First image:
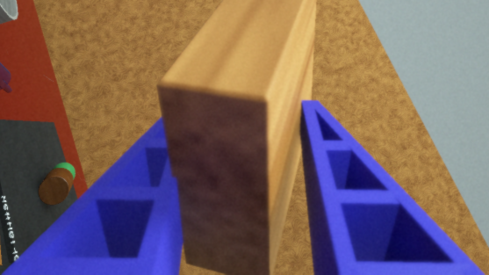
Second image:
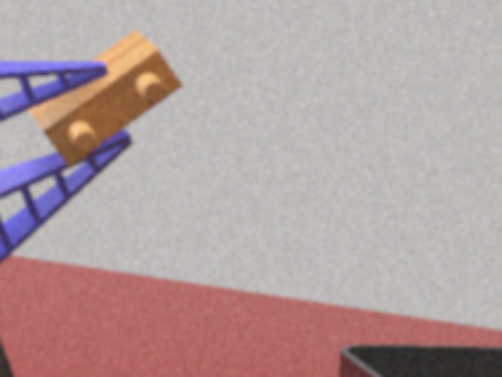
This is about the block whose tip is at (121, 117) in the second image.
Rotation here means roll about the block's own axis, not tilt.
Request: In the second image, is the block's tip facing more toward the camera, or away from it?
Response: Toward
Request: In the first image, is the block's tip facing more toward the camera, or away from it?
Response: Away
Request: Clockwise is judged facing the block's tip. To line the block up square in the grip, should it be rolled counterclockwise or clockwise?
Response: Clockwise
